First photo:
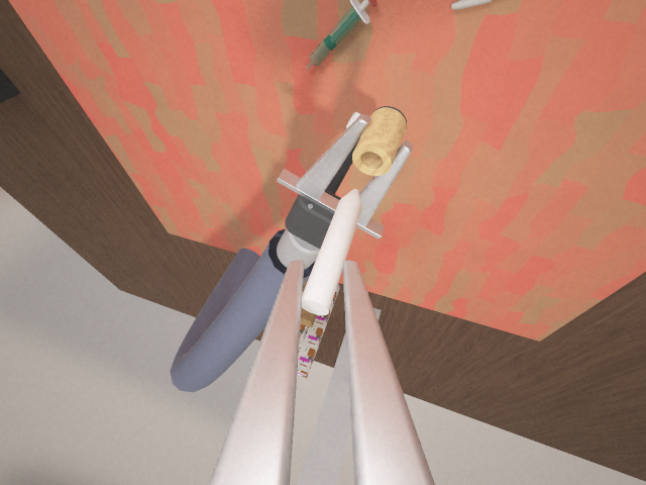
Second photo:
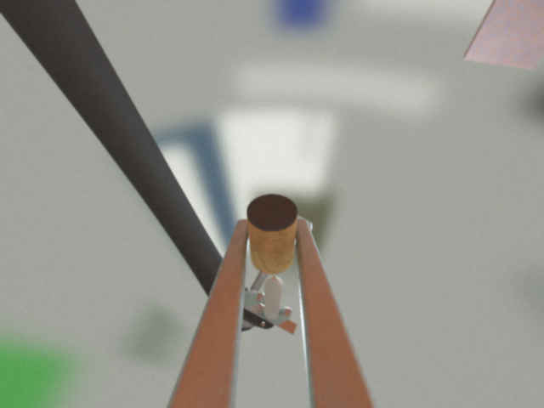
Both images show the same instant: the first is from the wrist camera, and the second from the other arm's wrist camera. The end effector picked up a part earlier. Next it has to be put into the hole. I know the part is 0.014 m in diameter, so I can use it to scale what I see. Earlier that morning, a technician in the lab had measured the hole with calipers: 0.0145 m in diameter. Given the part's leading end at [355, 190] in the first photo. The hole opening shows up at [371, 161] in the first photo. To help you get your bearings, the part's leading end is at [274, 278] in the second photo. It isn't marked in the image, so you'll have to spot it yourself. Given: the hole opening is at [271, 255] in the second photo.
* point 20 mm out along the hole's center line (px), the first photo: [361, 184]
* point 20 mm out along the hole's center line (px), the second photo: [271, 273]
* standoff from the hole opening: 0.0273 m
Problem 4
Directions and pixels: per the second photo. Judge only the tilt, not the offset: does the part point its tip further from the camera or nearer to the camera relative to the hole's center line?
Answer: nearer
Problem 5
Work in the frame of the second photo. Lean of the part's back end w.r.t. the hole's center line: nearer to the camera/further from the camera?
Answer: further
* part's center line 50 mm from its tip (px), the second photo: [272, 301]
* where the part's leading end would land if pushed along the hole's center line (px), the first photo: [369, 159]
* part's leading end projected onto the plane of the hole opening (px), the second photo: [274, 254]
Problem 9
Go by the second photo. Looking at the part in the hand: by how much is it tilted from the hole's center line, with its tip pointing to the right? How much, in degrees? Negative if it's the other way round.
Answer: 1
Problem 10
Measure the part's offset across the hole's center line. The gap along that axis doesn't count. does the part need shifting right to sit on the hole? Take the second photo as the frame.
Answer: no
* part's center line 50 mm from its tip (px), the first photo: [332, 257]
